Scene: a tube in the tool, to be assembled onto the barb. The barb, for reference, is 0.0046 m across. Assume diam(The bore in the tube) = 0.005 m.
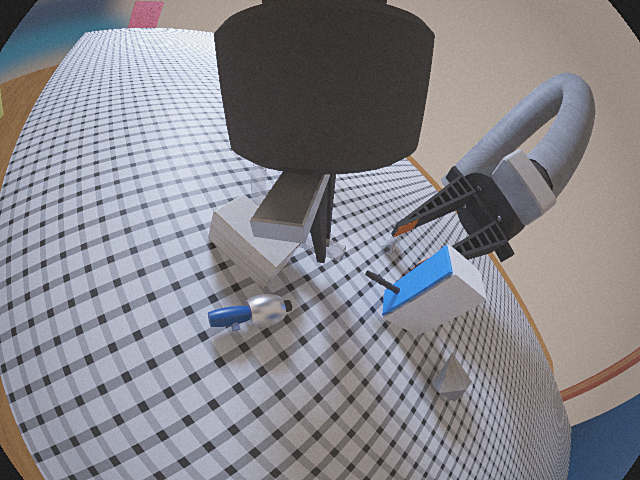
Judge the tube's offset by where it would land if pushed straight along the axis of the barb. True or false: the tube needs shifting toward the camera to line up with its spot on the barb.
False
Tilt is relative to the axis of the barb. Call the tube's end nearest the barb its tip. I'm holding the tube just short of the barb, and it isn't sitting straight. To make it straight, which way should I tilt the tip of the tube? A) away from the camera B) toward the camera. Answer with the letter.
A
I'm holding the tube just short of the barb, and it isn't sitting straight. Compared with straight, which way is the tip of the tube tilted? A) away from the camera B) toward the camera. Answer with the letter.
B
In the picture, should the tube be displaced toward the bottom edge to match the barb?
Yes
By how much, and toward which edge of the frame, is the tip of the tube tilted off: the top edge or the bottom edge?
11° toward the top edge
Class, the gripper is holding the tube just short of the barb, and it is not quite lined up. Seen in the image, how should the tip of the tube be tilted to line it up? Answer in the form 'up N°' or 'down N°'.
down 11°
